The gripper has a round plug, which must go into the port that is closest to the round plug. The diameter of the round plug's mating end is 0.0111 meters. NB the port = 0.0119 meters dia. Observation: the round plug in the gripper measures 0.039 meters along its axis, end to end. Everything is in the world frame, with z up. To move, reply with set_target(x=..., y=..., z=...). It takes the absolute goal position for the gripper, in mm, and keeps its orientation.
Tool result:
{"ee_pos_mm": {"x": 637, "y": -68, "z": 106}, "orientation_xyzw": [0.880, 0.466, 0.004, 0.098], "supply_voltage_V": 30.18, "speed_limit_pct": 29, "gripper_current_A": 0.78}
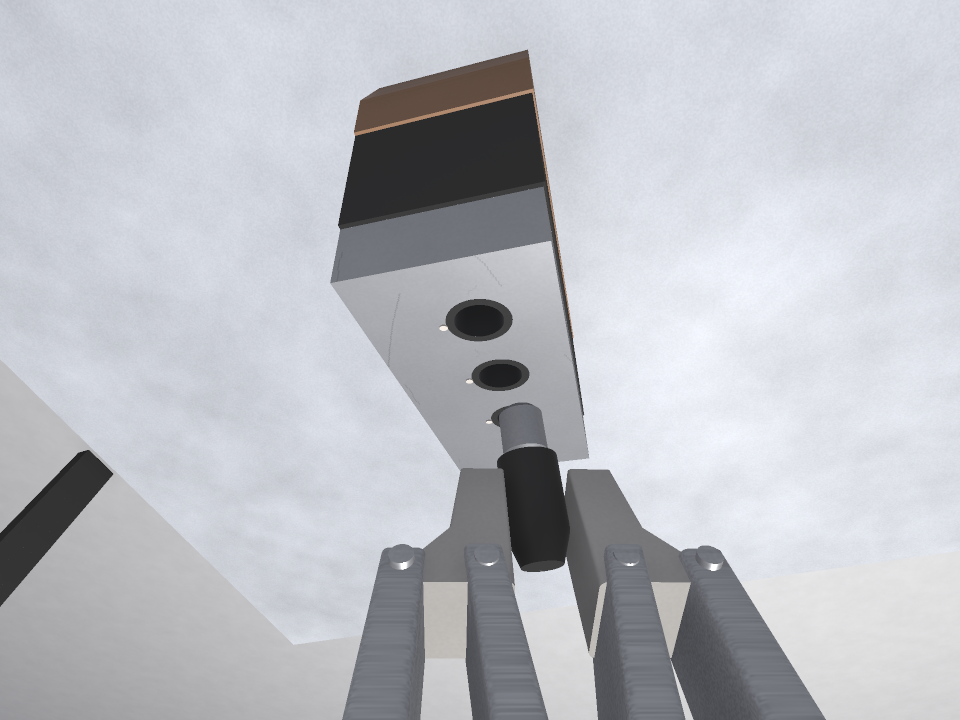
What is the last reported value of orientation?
[0.880, 0.466, 0.004, 0.098]
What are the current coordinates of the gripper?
{"x": 637, "y": -68, "z": 106}
